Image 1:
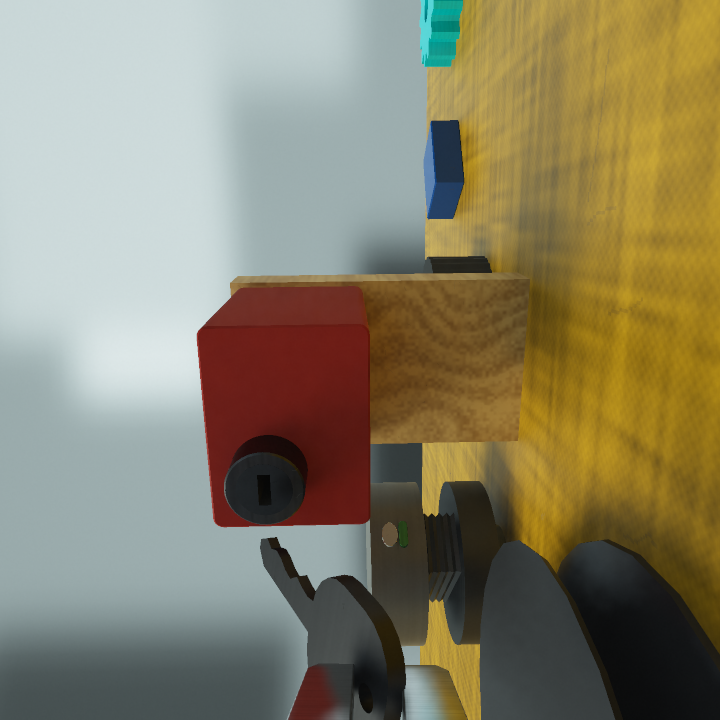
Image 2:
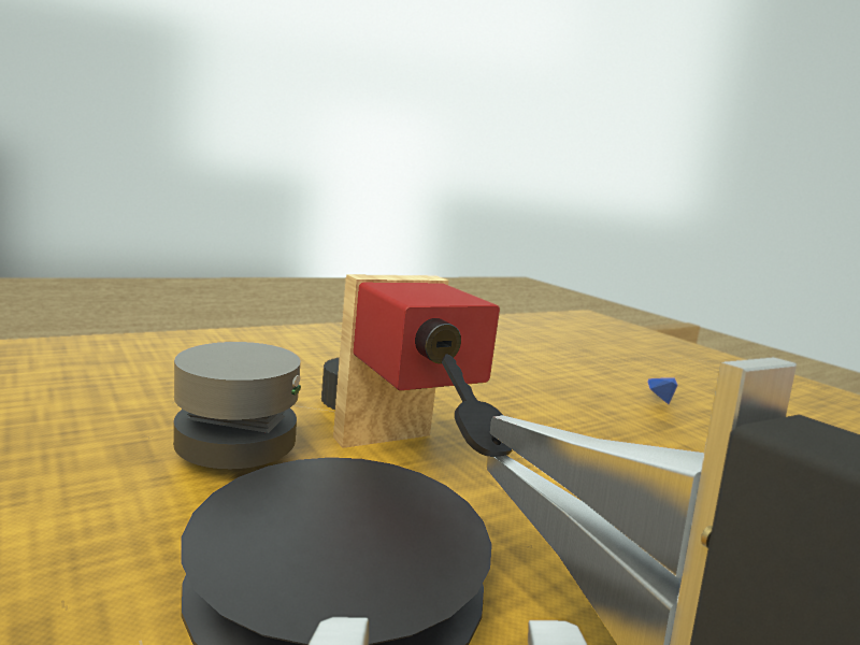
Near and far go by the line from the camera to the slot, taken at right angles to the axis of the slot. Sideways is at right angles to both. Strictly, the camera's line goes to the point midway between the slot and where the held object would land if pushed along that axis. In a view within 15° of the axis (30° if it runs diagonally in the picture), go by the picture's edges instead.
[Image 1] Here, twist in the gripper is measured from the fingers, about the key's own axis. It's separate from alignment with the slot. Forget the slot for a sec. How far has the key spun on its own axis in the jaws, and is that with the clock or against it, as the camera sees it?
11 degrees with the clock
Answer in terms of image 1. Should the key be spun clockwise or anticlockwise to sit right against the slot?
anticlockwise
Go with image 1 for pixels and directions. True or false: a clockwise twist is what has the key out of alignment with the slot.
True
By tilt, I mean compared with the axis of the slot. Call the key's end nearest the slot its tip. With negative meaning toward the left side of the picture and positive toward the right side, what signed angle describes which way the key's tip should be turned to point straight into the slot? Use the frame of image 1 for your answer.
+27°
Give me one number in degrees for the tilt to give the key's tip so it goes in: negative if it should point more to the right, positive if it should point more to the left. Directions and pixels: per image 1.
-27°
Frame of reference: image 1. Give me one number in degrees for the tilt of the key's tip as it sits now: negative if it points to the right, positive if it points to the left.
+27°
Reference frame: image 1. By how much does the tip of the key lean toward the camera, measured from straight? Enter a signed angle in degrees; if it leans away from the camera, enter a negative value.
-8°
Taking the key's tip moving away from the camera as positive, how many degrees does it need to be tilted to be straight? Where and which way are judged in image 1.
-8°
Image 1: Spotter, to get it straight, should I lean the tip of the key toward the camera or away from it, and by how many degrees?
Toward the camera, 8°
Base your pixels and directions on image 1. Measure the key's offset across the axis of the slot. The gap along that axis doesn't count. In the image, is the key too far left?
No
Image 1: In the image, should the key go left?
Yes
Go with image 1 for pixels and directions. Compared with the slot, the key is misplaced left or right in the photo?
Right
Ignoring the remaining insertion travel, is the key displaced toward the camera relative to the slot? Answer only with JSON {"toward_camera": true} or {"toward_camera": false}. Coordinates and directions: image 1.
{"toward_camera": false}
